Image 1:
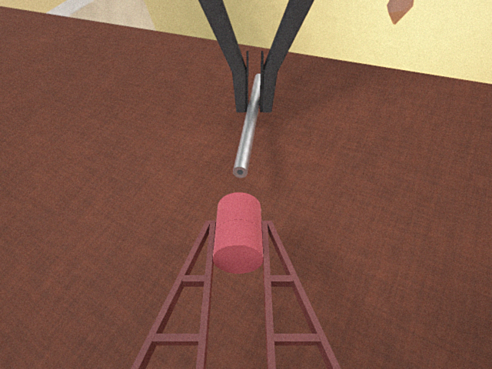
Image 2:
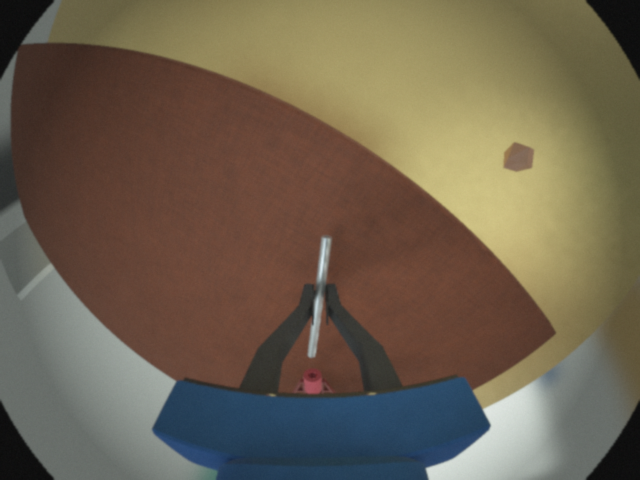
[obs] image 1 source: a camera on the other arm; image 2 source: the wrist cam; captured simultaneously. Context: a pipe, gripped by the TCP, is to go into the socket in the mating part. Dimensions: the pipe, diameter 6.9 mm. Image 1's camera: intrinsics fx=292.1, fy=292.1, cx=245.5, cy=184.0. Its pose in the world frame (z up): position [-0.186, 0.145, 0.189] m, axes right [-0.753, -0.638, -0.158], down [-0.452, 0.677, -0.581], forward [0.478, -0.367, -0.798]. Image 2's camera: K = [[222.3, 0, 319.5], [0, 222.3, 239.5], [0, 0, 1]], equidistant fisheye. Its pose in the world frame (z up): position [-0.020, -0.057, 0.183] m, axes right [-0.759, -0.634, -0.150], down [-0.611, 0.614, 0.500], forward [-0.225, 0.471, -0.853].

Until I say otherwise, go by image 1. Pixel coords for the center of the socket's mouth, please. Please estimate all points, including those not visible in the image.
(239, 207)
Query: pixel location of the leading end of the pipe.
(240, 172)
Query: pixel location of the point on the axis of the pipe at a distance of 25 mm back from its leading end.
(246, 142)
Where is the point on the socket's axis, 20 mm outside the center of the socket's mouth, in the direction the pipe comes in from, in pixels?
(240, 175)
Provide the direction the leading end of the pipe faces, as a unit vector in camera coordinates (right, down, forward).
[-0.12, 0.67, -0.73]
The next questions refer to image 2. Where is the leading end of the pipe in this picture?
(311, 354)
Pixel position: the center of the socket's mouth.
(312, 375)
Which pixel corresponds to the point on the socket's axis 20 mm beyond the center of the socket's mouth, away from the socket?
(311, 362)
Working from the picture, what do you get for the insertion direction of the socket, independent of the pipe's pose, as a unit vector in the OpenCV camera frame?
[0.01, 0.95, 0.32]
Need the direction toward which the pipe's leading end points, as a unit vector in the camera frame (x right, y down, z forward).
[-0.11, 0.94, 0.32]
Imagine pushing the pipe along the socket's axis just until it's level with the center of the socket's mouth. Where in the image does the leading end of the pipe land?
(312, 372)
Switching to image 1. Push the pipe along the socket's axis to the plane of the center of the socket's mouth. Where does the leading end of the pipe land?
(239, 214)
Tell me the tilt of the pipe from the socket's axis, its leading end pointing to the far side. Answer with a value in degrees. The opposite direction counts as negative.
1
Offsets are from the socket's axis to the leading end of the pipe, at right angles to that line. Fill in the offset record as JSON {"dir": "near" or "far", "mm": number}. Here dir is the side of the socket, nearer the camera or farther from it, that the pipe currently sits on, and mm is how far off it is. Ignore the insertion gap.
{"dir": "far", "mm": 3.6}
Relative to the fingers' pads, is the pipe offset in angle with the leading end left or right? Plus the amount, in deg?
7 degrees left
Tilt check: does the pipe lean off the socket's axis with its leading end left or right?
Left
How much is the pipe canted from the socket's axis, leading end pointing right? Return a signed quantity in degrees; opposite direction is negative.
-7
